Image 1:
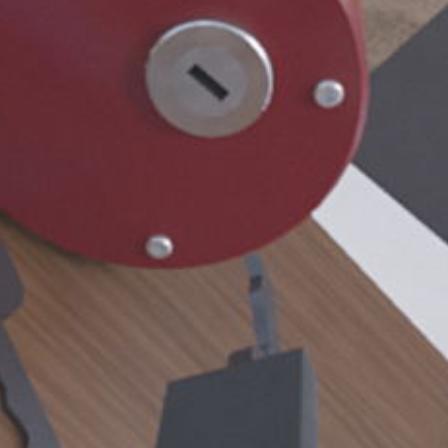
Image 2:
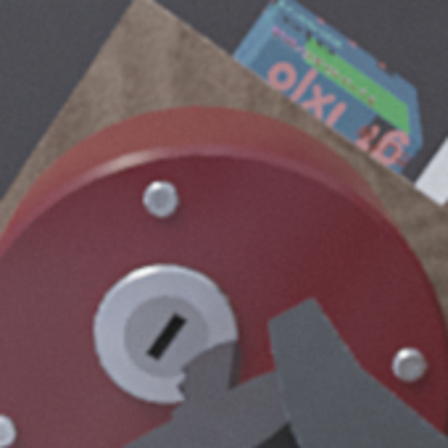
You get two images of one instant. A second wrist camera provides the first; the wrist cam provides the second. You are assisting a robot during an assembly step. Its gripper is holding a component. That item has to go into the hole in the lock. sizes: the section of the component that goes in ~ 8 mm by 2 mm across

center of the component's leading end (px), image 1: (257, 263)
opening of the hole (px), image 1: (208, 82)
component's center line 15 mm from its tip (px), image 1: (264, 321)
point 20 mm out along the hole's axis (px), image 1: (201, 138)
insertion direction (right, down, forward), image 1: [0.01, -0.65, 0.76]
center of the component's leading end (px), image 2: (212, 354)
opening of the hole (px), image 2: (166, 337)
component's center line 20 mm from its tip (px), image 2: (204, 394)
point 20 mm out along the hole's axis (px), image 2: (164, 377)
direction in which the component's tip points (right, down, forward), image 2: [0.01, -0.20, 0.98]
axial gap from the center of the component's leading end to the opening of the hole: 43.9 mm
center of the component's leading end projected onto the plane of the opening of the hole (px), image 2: (207, 269)
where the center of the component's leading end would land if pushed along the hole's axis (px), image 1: (263, 123)
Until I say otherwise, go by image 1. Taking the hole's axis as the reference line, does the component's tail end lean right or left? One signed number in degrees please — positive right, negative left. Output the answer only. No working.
5
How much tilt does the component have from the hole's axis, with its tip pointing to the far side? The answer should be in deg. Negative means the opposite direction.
3
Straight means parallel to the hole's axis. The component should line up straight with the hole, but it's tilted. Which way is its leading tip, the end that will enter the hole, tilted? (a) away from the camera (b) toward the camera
a
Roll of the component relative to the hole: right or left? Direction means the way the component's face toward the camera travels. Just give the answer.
right
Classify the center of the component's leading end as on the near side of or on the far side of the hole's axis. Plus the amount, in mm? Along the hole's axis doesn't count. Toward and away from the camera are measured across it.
7.3 mm to the far side
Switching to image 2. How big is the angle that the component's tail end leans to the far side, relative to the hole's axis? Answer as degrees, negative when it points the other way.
-5
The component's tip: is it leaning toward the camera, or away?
away
